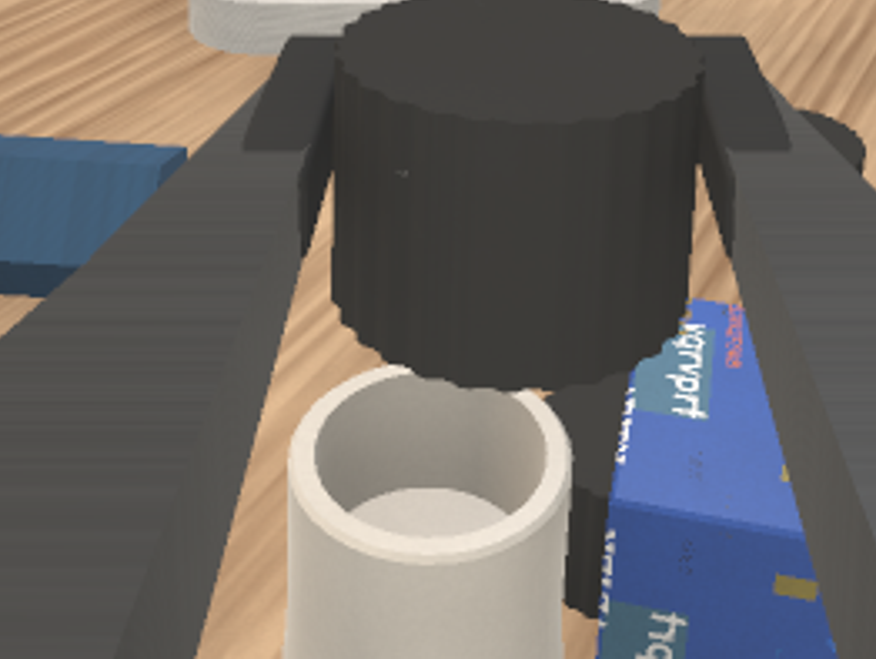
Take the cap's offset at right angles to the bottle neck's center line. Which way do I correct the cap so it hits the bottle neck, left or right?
left

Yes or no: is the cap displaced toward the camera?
Yes

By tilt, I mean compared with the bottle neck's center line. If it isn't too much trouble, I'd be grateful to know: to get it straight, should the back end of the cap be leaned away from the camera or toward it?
Toward
